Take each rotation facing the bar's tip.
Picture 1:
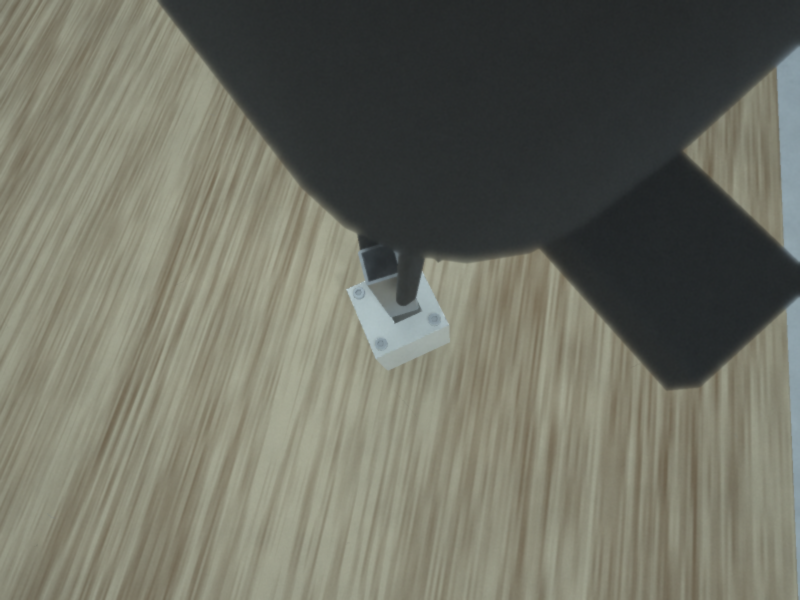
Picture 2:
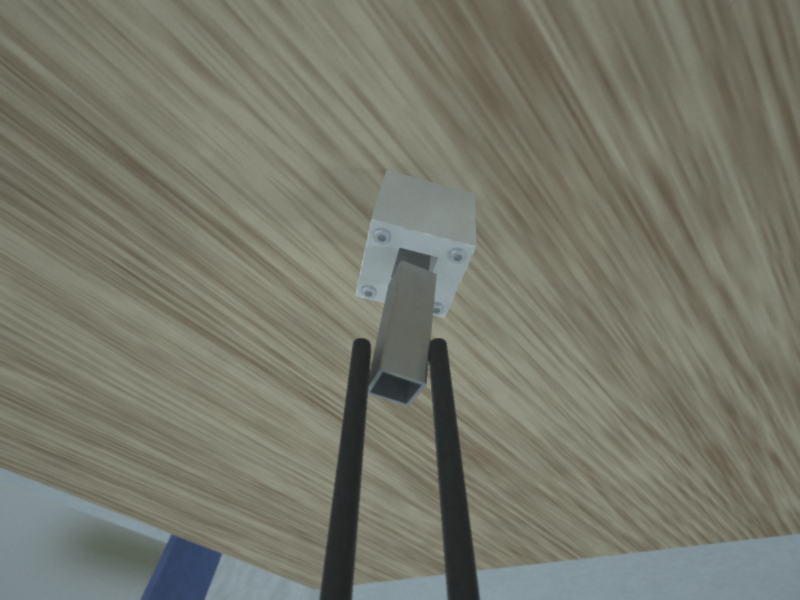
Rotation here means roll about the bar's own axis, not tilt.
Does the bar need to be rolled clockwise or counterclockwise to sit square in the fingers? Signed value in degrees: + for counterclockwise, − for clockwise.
-21.4

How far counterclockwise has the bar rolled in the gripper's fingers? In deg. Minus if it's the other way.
21.4

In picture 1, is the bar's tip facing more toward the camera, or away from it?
Away
